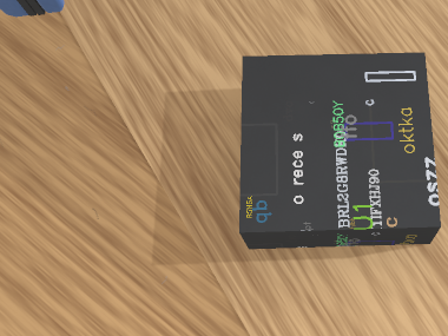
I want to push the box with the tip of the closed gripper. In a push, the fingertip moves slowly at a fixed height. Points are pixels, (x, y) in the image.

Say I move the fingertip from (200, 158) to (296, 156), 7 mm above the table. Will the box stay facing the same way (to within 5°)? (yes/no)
yes
